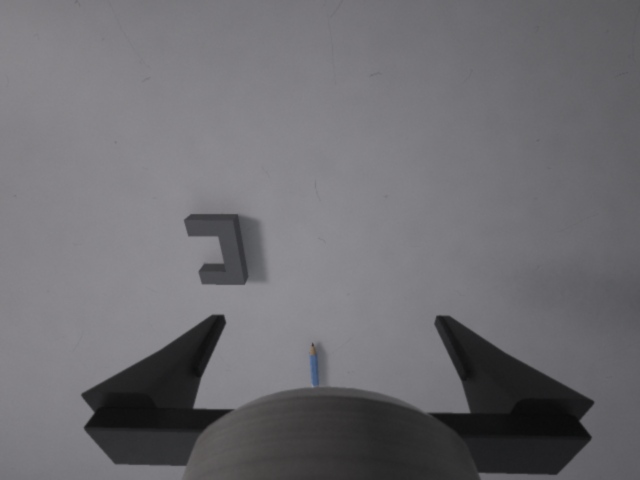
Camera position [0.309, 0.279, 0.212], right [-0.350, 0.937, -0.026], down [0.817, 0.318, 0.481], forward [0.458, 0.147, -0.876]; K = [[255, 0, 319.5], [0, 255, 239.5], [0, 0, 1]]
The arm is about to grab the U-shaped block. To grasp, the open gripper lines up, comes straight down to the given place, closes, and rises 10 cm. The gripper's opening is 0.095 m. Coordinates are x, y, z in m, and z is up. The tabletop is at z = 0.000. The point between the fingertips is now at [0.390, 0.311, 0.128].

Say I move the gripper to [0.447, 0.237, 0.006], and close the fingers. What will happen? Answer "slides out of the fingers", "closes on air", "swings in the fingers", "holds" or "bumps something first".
holds
